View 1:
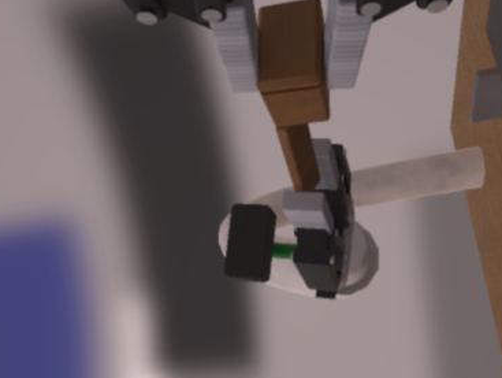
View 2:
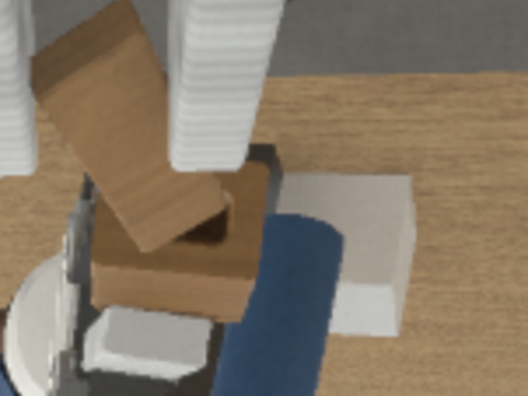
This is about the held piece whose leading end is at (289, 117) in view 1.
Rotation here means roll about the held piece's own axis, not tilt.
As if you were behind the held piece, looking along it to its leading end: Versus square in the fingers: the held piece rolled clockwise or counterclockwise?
Counterclockwise
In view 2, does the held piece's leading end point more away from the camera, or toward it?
Away
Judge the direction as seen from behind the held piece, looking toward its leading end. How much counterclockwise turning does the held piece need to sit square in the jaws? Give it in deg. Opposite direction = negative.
-21
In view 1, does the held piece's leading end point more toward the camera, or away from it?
Toward
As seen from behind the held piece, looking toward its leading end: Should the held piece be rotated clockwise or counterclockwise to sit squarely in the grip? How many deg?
21 deg clockwise
